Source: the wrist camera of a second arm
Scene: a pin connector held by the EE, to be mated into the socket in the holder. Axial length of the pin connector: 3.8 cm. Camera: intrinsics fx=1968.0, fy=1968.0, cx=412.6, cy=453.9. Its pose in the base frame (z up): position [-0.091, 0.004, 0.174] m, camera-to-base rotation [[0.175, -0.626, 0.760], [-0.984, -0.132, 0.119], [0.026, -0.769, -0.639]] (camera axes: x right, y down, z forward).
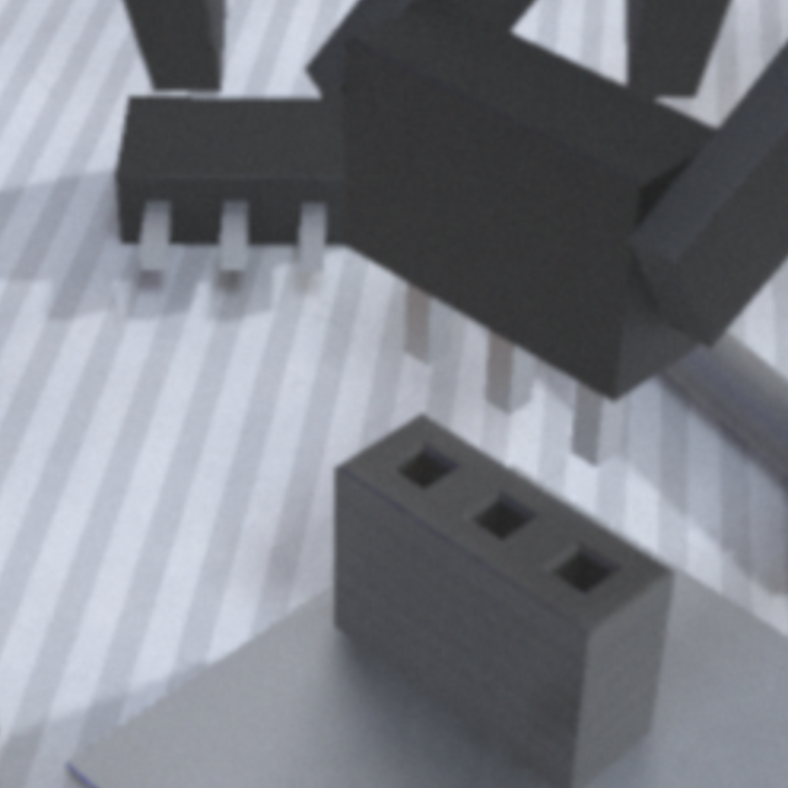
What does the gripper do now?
It's lined up and straight, so slide it straight in.

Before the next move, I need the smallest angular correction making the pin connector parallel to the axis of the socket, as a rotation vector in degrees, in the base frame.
[0, 0, 0]

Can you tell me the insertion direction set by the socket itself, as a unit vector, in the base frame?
[0.00, 0.00, -1.00]

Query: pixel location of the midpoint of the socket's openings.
[500, 515]

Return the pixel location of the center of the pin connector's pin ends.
[508, 400]

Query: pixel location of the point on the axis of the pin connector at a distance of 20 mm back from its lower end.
[519, 243]

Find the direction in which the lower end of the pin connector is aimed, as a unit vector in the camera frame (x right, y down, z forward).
[-0.03, 0.77, 0.64]

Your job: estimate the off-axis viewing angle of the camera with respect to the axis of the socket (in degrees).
49

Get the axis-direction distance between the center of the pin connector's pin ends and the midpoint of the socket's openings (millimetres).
16.3

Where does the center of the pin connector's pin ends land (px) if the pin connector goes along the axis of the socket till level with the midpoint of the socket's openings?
[499, 514]

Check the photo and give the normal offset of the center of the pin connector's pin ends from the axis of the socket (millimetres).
0.1
